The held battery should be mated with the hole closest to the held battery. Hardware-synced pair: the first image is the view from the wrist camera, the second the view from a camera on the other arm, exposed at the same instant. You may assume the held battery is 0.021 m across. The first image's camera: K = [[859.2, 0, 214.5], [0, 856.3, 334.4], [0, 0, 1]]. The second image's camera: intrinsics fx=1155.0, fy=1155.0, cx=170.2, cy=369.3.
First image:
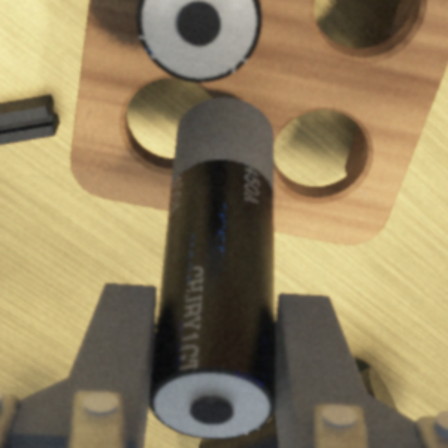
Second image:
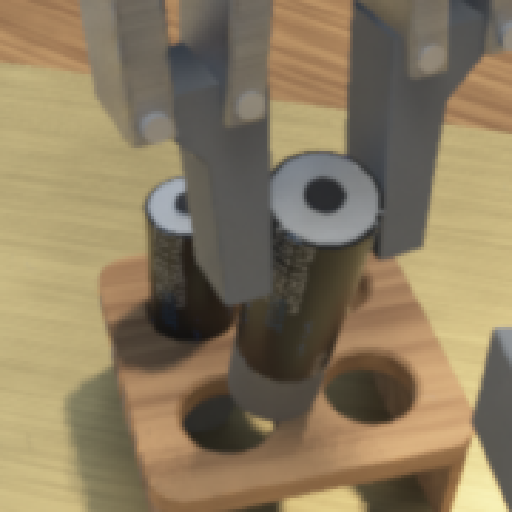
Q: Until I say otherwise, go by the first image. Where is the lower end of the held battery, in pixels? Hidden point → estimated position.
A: x=224, y=137
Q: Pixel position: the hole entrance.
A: x=172, y=127
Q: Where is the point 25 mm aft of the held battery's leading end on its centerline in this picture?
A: x=221, y=217
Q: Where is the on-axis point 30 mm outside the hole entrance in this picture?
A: x=164, y=191
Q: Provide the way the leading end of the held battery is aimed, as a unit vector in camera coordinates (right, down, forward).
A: [0.04, -0.78, 0.63]
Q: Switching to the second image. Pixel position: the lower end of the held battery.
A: x=273, y=380
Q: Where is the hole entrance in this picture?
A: x=227, y=412
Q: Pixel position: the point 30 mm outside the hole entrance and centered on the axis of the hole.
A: x=228, y=322
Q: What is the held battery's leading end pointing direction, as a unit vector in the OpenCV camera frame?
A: [-0.05, 0.46, 0.89]
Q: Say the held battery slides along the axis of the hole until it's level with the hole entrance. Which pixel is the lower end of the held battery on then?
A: x=272, y=395
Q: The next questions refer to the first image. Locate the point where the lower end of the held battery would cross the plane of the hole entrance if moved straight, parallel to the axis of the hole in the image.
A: x=225, y=127
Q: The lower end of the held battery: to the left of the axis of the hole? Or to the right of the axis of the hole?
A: right
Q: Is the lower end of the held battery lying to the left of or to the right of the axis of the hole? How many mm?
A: 11.5 mm right
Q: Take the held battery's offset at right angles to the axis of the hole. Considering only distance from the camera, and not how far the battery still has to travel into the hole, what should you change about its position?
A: Move it farther from the camera
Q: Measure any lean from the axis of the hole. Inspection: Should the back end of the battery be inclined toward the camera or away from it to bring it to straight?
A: The back end should be inclined 14.0° toward the camera.
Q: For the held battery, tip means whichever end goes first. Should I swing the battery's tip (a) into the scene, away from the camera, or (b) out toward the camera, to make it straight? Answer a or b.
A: a
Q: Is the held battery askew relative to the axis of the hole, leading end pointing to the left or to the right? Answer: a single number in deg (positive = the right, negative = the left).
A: 0.4
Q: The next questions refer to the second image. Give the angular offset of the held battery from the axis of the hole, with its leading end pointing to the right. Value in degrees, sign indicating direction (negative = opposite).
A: -5.3
